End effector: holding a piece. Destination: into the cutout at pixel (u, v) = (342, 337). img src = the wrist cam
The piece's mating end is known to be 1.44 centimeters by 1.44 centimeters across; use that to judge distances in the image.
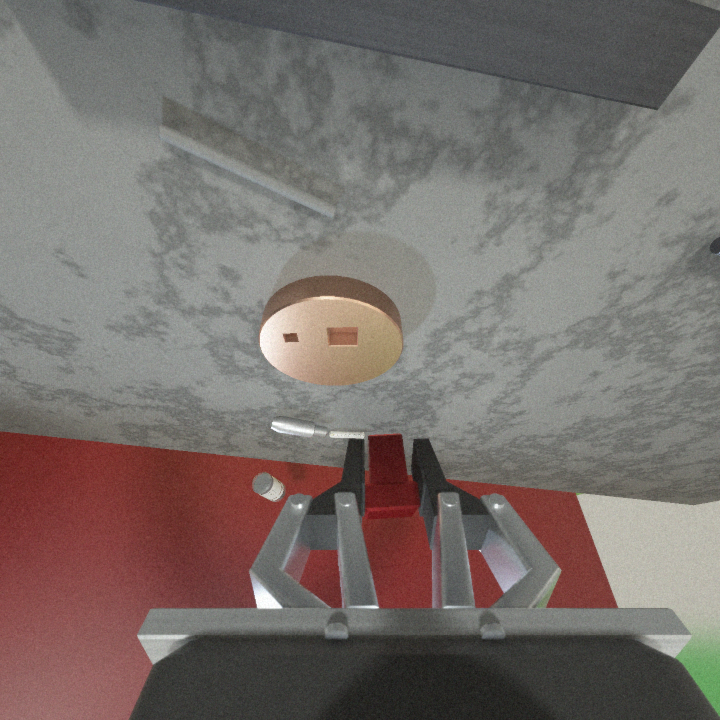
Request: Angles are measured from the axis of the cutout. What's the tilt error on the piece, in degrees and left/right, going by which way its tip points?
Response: 3° left

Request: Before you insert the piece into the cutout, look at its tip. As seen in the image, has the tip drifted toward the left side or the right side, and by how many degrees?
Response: The left side, 3 degrees

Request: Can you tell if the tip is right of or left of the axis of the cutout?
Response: right

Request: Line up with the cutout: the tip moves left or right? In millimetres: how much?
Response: left, 19.1 mm

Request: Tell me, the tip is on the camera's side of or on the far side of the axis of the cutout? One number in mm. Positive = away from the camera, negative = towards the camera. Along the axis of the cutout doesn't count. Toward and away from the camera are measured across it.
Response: -0.6

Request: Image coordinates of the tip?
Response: (383, 439)

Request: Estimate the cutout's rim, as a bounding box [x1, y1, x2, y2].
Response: [327, 327, 357, 346]

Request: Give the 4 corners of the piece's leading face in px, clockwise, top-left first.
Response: (369, 435), (399, 433), (396, 443), (369, 445)

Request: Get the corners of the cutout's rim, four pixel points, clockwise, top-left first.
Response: (327, 328), (356, 327), (357, 345), (329, 346)

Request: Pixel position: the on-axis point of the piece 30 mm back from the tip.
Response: (391, 514)

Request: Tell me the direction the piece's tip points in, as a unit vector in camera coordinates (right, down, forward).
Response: [-0.06, -0.83, 0.56]

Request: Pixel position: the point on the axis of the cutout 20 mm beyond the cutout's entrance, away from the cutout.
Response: (342, 367)

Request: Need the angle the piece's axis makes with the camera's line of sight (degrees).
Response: 70 degrees

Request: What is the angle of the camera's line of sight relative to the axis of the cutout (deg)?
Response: 51 degrees

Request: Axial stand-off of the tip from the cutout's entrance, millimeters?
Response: 58.6 mm

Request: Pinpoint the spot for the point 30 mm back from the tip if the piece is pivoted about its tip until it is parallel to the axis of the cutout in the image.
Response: (388, 514)

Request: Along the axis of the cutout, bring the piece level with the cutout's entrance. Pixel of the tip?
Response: (377, 335)
